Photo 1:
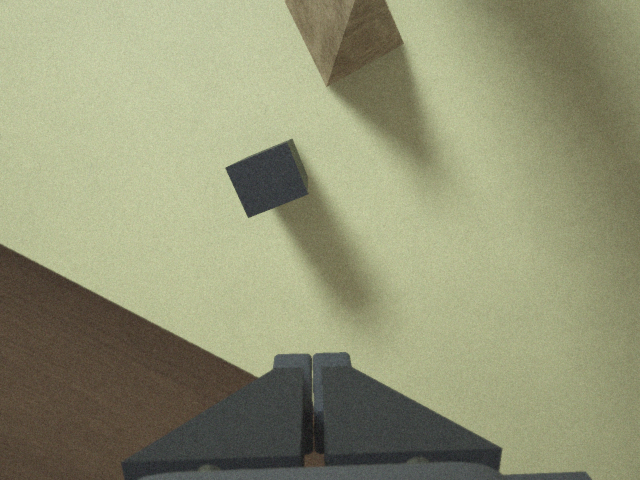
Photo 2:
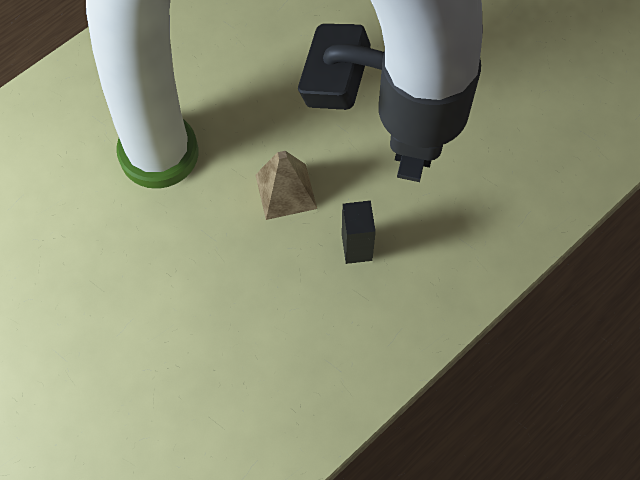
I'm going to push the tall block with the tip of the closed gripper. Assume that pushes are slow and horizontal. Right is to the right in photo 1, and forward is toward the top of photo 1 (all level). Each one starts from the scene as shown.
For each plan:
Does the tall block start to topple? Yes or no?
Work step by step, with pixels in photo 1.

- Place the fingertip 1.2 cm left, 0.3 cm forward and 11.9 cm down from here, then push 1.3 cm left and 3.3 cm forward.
Center of mass: [273, 173]
Path: [288, 247] to [264, 191]
The push is 6.2 cm up, and the edge of the base is 1.5 cm past the center of mass.
Tipping takes table friction over about 0.2, and most tables have more.
Answer: Yes

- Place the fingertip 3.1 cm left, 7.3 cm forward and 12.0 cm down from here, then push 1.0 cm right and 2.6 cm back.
Center of mass: [273, 173]
Path: [251, 123] to [271, 170]
The push is 6.1 cm up, and the edge of the base is 1.5 cm past the center of mass.
Tipping takes table friction over about 0.2, and most tables have more.
Answer: Yes
